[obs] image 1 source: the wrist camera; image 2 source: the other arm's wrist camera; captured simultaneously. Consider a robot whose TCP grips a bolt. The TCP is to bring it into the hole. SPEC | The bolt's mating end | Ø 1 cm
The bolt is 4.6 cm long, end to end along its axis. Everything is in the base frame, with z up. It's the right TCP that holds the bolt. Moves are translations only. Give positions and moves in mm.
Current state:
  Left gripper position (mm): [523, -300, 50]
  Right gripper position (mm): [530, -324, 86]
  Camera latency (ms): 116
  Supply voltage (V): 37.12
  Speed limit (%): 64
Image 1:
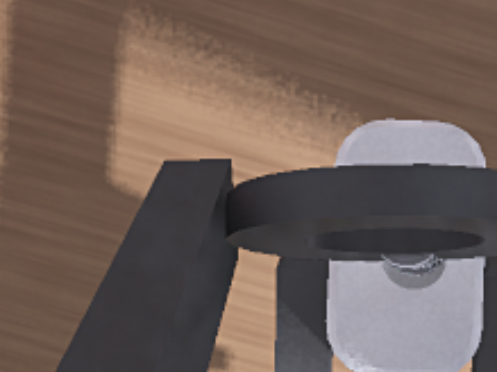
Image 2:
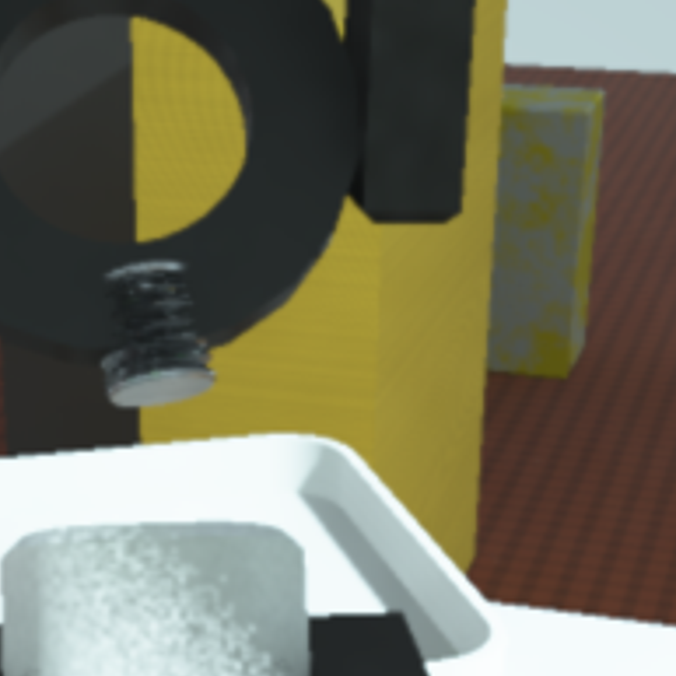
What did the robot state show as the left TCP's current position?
[523, -300, 50]

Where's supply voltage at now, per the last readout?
37.12 V
